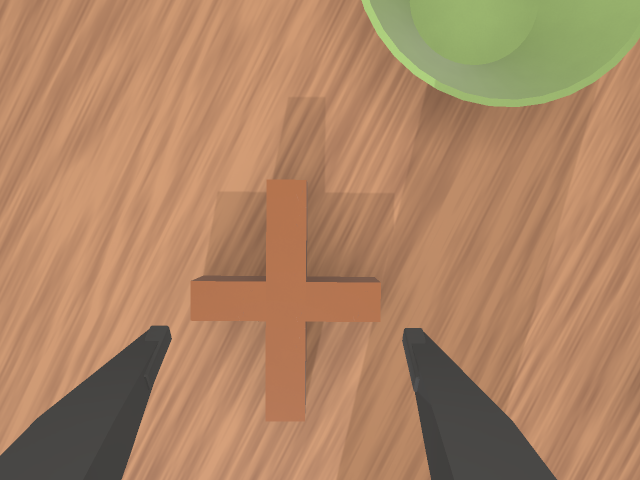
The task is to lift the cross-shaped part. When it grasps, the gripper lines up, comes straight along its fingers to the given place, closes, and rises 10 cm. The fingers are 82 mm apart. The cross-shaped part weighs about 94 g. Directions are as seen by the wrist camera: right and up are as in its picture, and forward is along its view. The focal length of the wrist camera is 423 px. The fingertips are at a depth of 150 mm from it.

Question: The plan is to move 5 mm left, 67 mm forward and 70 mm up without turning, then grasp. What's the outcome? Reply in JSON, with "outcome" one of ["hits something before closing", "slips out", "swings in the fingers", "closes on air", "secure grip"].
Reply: {"outcome": "closes on air"}
